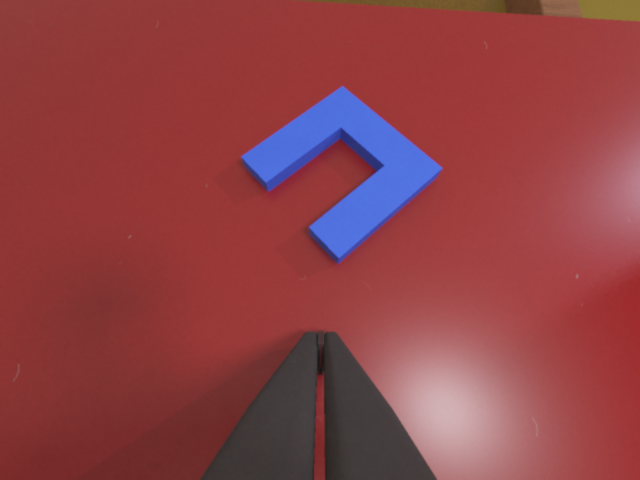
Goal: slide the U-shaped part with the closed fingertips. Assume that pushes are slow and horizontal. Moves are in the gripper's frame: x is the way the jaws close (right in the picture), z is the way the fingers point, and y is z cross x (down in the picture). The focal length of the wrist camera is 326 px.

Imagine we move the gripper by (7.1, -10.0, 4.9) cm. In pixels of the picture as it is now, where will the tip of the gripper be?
(439, 153)

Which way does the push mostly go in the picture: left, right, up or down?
up

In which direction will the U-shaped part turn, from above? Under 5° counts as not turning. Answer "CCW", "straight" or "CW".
CCW
